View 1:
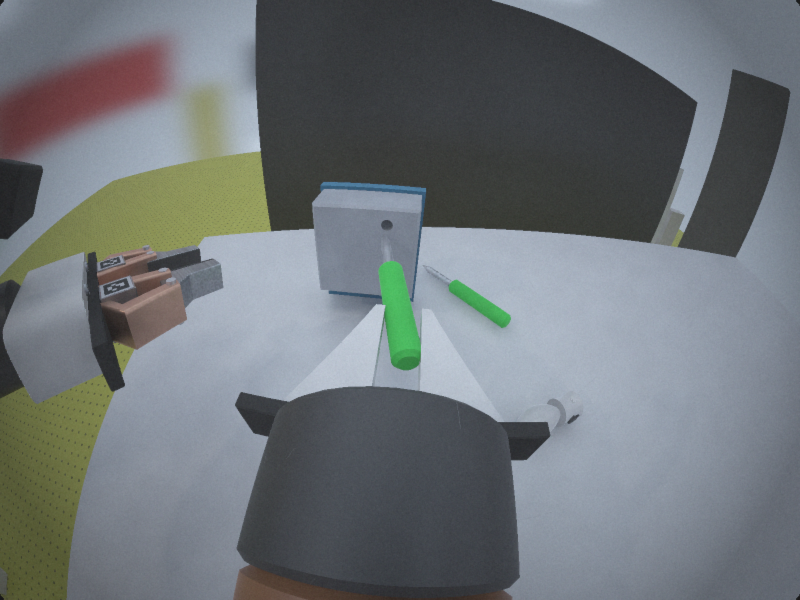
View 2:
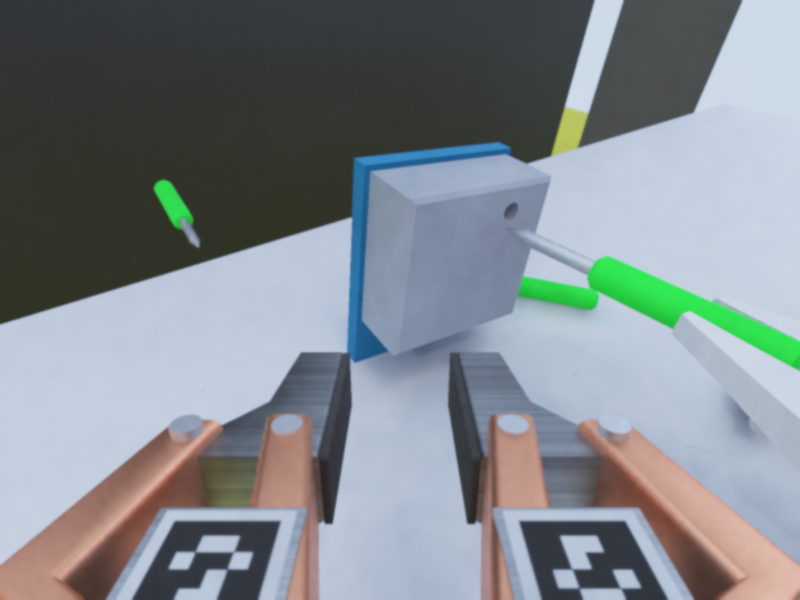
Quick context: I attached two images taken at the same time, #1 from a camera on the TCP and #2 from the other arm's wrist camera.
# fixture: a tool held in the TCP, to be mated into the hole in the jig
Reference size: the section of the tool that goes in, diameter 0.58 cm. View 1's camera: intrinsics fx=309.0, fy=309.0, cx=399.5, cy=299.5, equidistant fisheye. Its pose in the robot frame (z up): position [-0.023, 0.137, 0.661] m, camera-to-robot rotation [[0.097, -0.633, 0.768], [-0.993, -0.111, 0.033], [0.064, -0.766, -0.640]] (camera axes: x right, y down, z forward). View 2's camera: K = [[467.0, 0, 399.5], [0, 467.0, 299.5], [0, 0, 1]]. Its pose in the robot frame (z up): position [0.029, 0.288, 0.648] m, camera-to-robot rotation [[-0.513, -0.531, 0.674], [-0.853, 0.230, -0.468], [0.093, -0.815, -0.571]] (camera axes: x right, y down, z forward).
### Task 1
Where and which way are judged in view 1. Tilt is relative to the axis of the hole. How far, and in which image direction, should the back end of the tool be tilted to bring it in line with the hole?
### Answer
11.7° to the left

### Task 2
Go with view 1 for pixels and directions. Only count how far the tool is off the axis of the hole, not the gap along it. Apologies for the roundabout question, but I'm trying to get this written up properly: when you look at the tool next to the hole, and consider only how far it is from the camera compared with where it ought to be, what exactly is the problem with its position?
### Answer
It's too far from the camera

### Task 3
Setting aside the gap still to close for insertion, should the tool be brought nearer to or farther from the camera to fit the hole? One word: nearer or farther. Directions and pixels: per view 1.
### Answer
nearer
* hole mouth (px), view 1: (386, 225)
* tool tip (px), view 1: (383, 235)
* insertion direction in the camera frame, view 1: [0.07, -0.64, 0.77]
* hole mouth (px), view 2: (511, 211)
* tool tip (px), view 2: (507, 228)
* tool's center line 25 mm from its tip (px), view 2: (562, 254)
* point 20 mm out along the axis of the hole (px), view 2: (548, 233)
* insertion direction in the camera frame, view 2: [-0.53, -0.53, 0.66]
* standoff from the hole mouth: 1.5 mm
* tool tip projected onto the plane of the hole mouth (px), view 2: (504, 226)
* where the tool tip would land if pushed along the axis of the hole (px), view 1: (384, 234)
